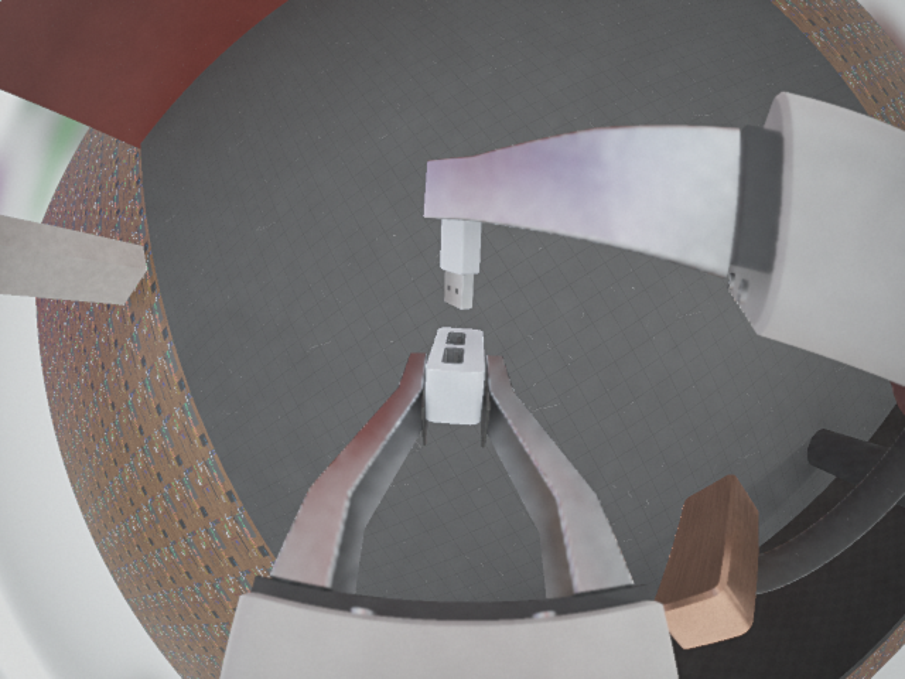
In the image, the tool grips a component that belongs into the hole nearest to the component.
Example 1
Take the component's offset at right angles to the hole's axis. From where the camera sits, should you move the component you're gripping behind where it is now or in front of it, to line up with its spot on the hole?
Behind
